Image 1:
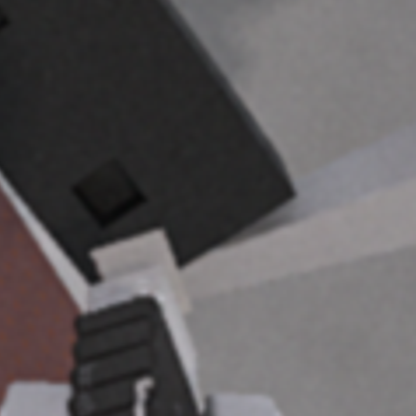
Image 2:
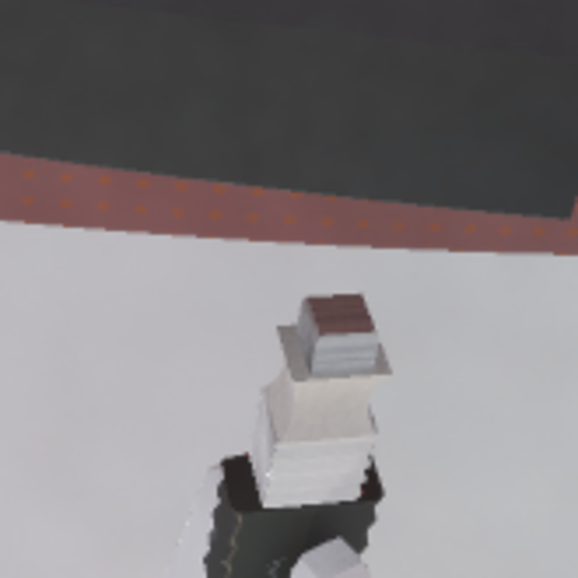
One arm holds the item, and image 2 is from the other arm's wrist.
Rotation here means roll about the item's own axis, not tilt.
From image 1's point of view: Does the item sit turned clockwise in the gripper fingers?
No

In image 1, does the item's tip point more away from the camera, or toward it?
Away
